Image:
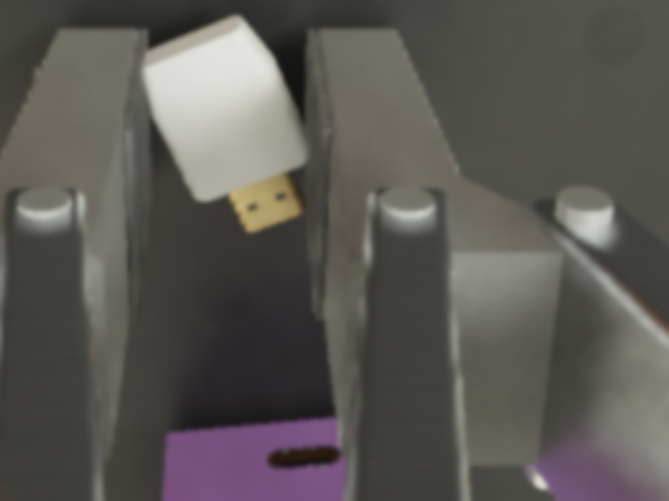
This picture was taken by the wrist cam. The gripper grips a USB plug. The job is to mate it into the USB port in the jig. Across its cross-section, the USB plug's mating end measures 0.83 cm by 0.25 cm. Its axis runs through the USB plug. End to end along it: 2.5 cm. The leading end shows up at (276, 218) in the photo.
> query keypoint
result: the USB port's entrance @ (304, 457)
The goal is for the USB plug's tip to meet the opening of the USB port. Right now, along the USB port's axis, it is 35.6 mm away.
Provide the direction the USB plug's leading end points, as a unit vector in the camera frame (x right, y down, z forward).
[0.40, 0.81, 0.43]
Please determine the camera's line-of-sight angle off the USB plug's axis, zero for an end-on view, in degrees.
60°
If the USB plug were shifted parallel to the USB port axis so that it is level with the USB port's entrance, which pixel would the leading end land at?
(303, 450)
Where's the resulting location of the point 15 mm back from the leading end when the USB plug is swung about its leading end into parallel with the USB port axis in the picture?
(264, 107)
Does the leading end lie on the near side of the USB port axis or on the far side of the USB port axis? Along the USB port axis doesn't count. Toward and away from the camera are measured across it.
far side
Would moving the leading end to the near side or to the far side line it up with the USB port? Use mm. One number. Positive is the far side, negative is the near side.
-1.5
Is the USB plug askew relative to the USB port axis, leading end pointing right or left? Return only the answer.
right
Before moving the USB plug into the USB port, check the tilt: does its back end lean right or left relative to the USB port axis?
left
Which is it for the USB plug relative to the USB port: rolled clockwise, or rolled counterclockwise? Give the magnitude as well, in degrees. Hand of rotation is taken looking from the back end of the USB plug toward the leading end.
0°
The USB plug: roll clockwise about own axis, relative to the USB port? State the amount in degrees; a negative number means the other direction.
0
